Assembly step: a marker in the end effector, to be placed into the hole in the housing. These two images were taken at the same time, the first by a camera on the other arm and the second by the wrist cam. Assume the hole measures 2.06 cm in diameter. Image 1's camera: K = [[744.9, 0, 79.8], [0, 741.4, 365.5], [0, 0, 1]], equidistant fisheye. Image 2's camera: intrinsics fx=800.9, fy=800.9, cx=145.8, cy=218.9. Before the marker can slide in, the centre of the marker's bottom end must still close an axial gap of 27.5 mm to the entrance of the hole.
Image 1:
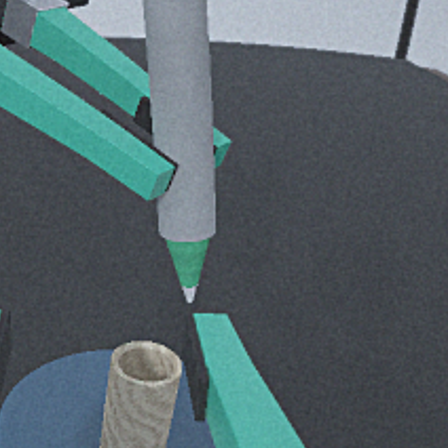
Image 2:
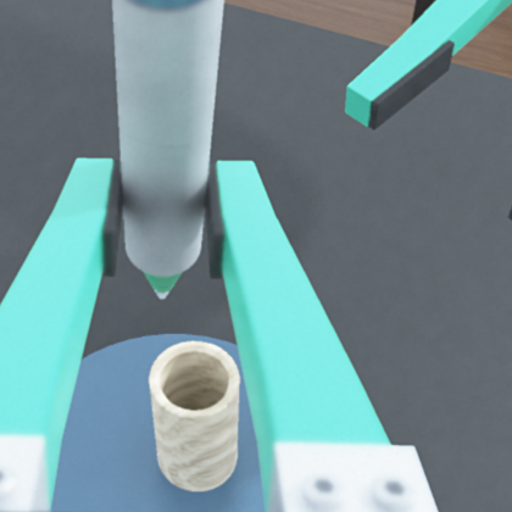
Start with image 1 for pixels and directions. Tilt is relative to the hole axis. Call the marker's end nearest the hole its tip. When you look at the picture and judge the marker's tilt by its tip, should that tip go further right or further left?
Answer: The tip should go further left.

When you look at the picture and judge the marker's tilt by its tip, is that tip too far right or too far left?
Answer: The tip is too far right.

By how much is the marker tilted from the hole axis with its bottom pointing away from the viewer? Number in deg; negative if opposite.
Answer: -2

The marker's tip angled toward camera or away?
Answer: toward

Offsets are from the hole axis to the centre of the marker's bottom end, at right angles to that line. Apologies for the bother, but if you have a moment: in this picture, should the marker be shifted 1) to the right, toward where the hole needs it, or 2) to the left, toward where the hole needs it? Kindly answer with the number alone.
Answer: 2

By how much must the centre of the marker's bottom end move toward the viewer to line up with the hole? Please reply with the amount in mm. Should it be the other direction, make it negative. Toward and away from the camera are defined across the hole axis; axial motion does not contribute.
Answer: 3

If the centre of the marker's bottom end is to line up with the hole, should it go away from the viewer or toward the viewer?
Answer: toward
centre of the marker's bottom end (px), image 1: [189, 301]
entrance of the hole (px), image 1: [146, 361]
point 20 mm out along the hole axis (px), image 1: [153, 317]
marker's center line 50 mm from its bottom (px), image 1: [184, 164]
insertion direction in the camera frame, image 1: [-0.07, 0.78, 0.62]
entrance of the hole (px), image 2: [194, 377]
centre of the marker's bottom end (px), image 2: [162, 296]
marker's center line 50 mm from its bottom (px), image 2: [164, 188]
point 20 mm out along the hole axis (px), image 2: [192, 336]
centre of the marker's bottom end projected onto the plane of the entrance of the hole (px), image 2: [166, 354]
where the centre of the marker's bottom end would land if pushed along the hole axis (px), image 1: [177, 363]
